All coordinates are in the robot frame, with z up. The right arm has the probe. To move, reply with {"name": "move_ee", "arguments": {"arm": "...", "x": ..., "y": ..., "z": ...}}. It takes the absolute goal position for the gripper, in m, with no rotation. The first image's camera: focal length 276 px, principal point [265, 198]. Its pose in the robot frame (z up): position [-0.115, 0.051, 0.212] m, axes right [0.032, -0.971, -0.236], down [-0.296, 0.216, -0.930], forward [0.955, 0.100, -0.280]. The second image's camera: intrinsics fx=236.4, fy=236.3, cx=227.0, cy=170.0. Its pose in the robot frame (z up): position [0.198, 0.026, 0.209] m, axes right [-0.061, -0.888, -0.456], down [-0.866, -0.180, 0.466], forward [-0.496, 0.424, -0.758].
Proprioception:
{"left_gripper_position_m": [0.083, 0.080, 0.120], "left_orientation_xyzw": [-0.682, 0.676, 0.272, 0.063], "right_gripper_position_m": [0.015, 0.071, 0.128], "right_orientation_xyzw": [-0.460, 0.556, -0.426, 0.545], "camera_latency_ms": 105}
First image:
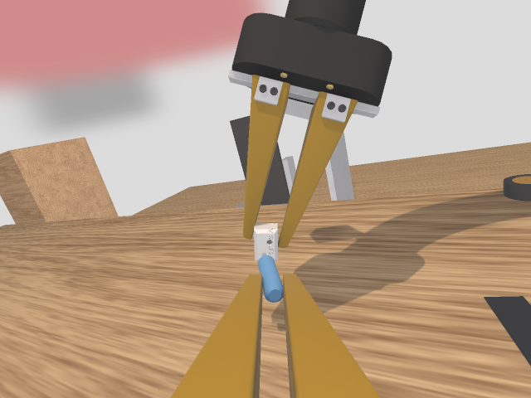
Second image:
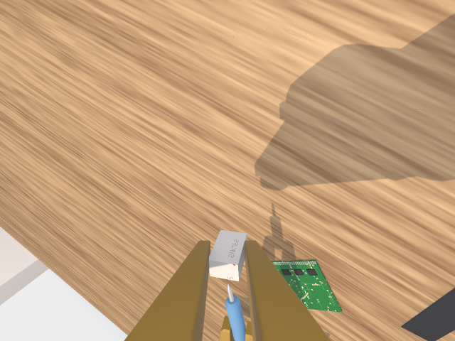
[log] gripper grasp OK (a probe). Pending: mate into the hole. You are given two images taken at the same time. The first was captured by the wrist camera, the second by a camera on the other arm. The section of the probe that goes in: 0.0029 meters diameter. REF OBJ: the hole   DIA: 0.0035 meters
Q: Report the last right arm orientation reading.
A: [-0.460, 0.556, -0.426, 0.545]

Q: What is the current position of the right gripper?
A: [0.015, 0.071, 0.128]

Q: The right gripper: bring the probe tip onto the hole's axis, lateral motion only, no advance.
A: {"name": "move_ee", "arguments": {"arm": "right", "x": 0.015, "y": 0.067, "z": 0.128}}

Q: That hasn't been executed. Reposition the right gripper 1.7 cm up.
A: {"name": "move_ee", "arguments": {"arm": "right", "x": 0.015, "y": 0.071, "z": 0.145}}
